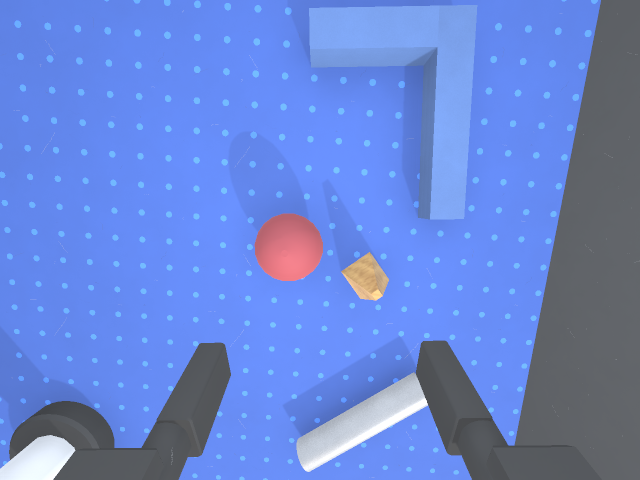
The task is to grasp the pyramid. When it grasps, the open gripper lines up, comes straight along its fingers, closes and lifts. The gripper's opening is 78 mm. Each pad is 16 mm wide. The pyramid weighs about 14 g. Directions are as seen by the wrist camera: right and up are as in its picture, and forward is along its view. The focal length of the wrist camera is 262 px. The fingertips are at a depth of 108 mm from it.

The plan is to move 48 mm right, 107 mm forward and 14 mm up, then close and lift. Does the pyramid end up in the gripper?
Yes.

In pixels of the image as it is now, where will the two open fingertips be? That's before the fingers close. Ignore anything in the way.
(332, 283) and (428, 282)

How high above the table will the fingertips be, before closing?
35 mm
